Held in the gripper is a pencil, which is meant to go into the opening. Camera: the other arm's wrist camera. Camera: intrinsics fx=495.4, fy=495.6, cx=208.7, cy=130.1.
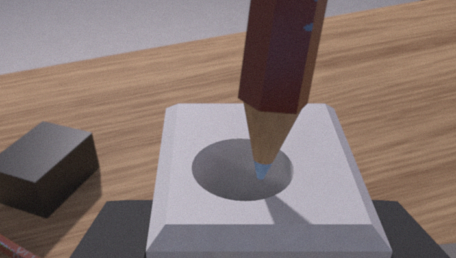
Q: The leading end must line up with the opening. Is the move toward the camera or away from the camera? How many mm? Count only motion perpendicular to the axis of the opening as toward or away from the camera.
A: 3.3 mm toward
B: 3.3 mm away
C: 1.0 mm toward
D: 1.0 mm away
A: B
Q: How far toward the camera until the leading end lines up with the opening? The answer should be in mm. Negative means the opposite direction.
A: -3.3
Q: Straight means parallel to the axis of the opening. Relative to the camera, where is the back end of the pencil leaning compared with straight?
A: Away from the camera
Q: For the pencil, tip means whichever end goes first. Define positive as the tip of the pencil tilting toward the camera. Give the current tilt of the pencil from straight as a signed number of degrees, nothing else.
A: 9.3
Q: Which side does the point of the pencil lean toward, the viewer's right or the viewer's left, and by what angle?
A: The viewer's left, 4.6°
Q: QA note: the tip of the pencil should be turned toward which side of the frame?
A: Right
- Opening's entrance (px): (242, 167)
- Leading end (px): (260, 177)
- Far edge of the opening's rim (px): (244, 138)
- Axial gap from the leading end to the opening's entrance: 0.9 mm
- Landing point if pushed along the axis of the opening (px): (259, 183)
